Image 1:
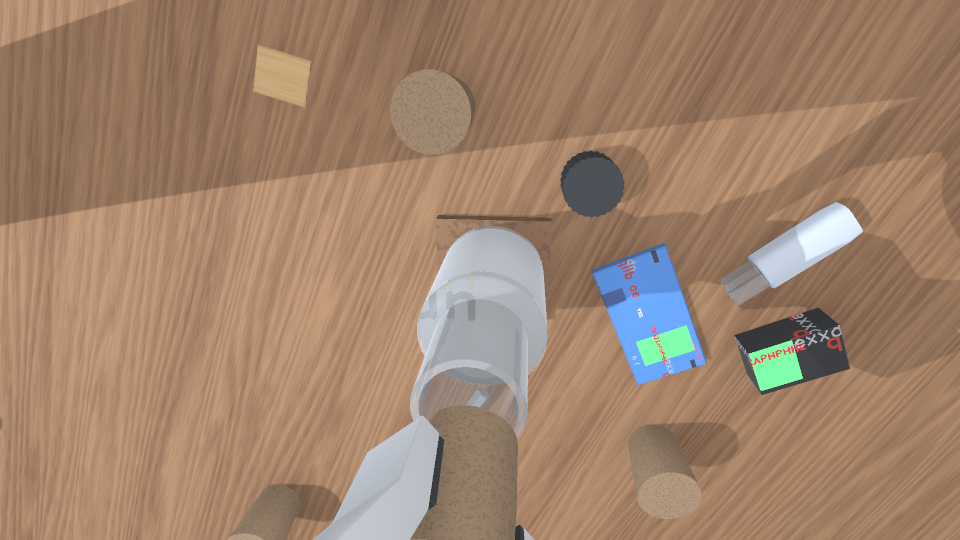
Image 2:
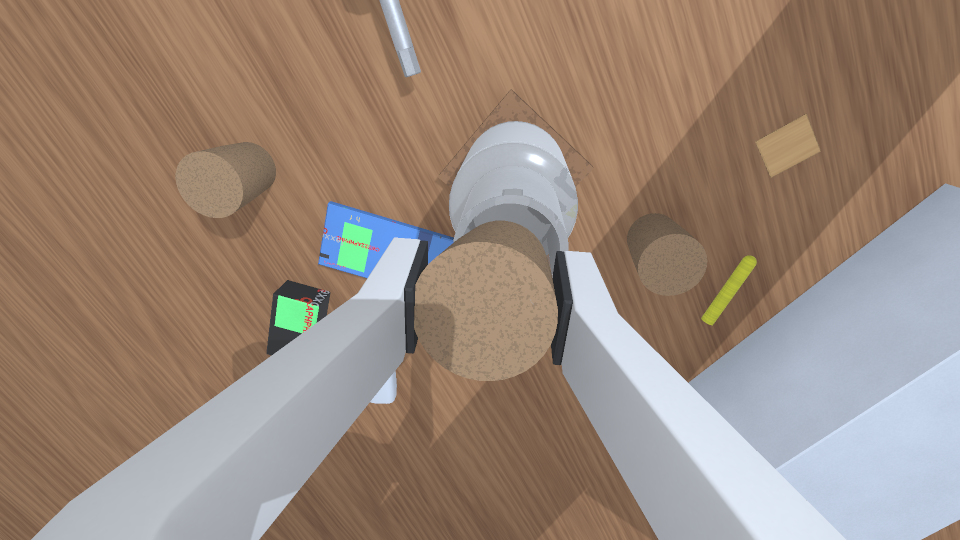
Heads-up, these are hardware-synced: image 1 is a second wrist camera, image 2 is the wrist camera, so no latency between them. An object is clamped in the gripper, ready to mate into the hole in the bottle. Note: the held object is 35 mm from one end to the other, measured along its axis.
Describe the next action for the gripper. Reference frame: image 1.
Swing the object's rear end 3 degrees right and 8 degrees to the near side, pivoting on its leading end. Move the object 1.9 mm left and 1.2 mm to the near side. Then slide it straight in.
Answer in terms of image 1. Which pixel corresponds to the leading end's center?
[470, 440]
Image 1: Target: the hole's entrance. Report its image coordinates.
[468, 410]
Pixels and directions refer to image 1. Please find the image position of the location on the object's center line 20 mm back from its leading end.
[454, 513]
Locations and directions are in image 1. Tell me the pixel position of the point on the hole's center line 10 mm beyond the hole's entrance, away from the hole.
[463, 435]
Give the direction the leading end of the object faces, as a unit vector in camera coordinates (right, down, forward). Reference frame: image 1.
[0.15, -0.50, 0.86]
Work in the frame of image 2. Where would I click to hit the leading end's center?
[500, 266]
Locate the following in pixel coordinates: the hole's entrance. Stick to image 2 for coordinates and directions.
[510, 251]
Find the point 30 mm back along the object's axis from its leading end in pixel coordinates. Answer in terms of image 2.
[486, 306]
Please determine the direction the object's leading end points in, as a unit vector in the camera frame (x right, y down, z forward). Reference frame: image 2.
[0.12, -0.27, 0.96]
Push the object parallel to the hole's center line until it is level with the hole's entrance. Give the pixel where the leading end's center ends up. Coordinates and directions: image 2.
[502, 252]
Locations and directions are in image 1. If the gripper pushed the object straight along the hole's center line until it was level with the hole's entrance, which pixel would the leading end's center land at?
[474, 415]
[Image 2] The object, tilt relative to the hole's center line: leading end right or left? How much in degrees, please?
right, 4 degrees
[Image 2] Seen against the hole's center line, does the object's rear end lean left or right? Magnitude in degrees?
left, 4 degrees
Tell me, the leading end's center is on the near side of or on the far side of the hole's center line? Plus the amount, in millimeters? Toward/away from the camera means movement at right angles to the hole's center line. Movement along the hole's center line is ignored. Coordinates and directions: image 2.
far side, 0.5 mm
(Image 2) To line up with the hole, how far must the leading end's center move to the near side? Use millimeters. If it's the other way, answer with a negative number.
0.5
